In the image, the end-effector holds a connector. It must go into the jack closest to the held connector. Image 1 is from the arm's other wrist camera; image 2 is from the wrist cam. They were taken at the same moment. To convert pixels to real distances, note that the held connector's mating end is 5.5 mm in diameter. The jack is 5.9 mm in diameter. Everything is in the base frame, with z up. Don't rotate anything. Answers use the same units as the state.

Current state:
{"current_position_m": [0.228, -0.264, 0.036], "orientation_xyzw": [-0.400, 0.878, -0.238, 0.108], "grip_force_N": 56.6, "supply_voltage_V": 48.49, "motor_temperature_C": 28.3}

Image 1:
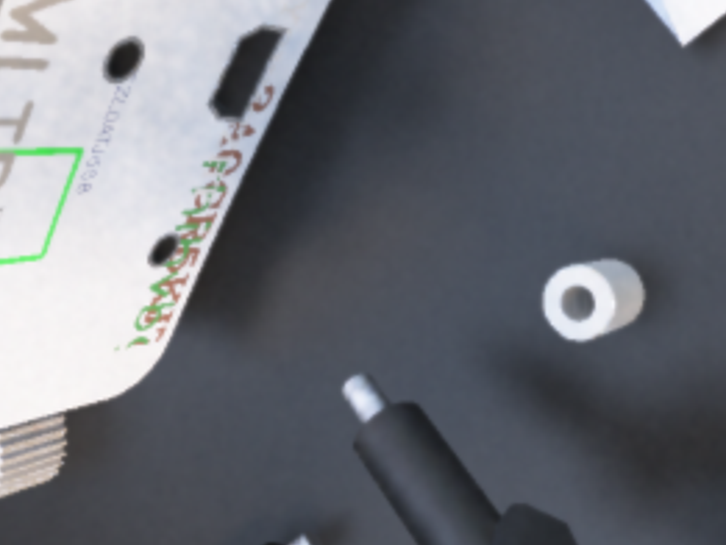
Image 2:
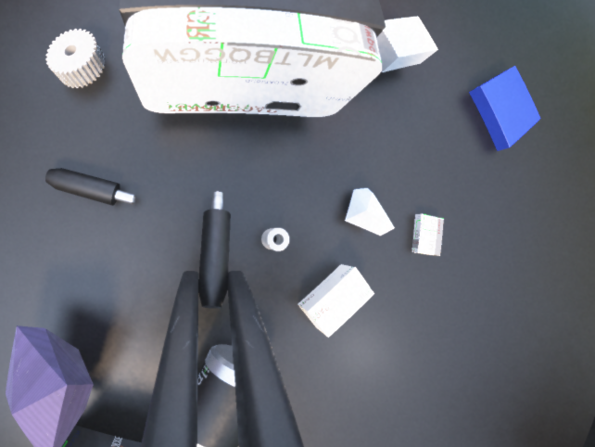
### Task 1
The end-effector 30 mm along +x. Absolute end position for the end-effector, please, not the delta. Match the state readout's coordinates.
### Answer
[0.258, -0.264, 0.036]
